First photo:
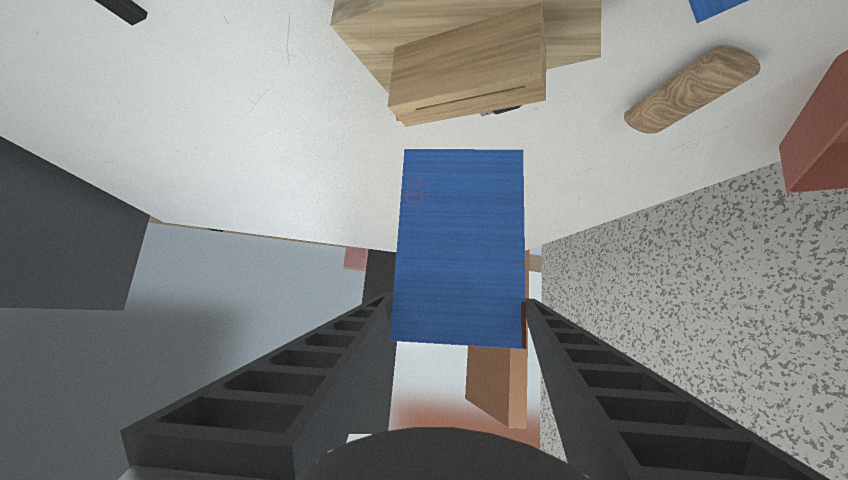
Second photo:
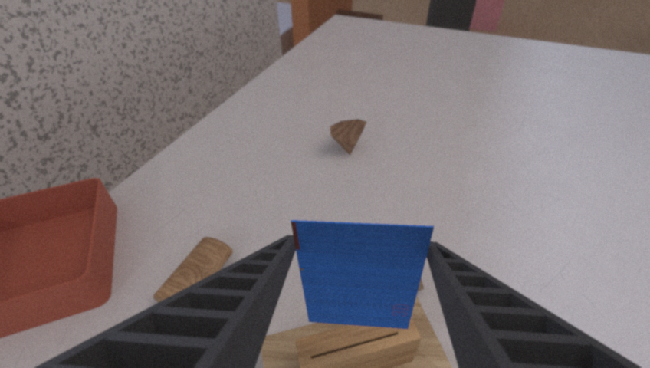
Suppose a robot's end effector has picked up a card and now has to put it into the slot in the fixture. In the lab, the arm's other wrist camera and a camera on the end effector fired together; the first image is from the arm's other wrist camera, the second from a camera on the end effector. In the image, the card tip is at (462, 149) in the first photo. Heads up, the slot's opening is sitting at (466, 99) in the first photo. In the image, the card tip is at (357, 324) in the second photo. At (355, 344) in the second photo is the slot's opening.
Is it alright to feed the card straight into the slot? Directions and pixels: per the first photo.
Not yet. Roll the card 20° counterclockwise, as seen from its back end. Then slide it straight in.
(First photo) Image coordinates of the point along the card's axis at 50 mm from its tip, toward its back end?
(459, 256)
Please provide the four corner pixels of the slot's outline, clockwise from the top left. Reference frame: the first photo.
(416, 109), (522, 86), (523, 88), (417, 110)
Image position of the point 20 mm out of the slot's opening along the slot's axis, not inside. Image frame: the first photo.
(463, 137)
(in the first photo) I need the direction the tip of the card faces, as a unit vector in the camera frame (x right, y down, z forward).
[0.06, -0.97, 0.25]
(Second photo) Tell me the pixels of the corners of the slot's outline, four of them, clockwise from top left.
(312, 355), (396, 332), (397, 334), (313, 357)
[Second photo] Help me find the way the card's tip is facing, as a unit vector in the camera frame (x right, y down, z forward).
[0.05, 0.72, 0.69]
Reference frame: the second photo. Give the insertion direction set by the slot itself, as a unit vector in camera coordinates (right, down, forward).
[0.01, 0.73, 0.68]
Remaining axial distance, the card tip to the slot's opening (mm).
26 mm
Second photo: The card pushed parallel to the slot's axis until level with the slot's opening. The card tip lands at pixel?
(355, 344)
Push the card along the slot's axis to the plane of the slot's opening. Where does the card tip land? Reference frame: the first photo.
(466, 99)
